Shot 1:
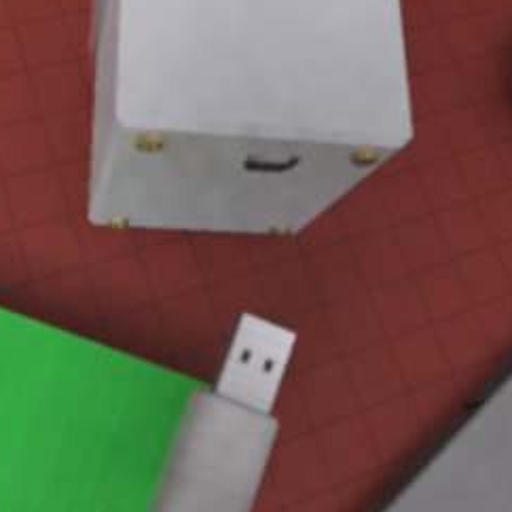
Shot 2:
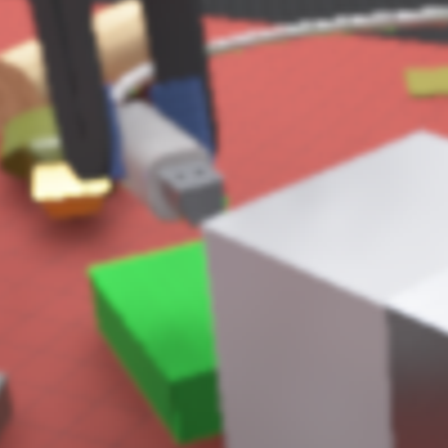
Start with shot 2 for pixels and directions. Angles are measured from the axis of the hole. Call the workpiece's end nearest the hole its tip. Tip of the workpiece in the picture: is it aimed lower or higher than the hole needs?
lower

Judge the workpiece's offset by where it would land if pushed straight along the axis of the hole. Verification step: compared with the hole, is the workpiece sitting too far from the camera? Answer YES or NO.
YES

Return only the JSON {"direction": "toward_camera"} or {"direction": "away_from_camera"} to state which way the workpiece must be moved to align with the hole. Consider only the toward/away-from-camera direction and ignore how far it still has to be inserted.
{"direction": "toward_camera"}

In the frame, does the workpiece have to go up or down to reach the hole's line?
It has to go down in the frame.

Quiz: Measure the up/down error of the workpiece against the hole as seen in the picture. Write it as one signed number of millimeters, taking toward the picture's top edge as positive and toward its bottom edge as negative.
+1.6 mm

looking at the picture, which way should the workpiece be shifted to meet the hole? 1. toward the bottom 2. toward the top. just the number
1

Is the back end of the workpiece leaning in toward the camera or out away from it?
away

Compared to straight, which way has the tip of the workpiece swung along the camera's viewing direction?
Toward the camera

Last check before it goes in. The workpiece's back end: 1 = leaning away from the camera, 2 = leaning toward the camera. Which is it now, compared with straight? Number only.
1
